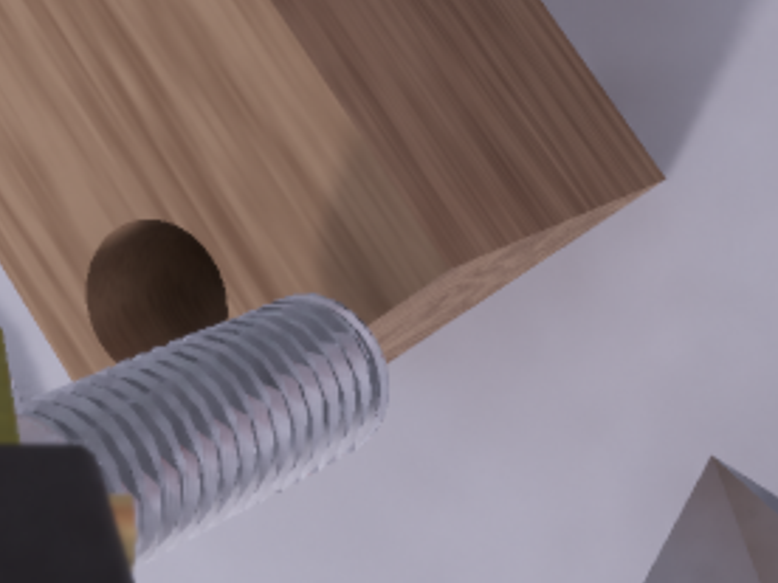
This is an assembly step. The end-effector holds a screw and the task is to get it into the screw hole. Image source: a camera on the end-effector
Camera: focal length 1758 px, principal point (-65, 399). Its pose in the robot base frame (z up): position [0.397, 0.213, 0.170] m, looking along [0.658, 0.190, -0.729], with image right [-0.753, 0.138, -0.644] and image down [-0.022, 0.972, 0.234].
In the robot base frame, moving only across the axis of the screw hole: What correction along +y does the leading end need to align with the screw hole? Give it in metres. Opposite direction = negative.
-0.0074
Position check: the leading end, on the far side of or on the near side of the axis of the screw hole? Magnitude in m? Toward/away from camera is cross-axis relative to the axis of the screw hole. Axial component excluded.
0.0228 m to the near side
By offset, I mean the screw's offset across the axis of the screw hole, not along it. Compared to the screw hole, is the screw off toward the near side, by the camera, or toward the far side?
Toward the near side, 22.8 mm.
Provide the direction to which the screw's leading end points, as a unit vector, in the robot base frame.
[-0.09, -0.04, -1.00]
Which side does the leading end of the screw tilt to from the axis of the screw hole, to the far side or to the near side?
Near side
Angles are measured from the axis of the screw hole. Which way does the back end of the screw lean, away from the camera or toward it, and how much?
Away from the camera, 5.5 degrees.
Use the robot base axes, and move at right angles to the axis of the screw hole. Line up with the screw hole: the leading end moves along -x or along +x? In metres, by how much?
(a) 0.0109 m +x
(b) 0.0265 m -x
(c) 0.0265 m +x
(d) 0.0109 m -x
c
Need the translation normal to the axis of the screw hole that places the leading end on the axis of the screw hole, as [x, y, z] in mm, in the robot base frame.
[26.5, -7.4, 0.0]
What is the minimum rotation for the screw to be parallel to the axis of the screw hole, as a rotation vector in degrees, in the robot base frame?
[2, -5, 0]
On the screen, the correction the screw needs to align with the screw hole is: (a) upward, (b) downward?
(a) upward
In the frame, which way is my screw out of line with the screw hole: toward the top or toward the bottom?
bottom
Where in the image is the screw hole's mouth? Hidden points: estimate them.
(154, 302)
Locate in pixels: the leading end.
(318, 373)
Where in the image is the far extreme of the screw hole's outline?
(93, 329)
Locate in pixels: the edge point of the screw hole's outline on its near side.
(220, 274)
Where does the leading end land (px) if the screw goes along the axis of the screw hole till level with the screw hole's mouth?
(348, 360)
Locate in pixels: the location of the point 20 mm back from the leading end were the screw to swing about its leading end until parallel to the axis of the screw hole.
(228, 415)
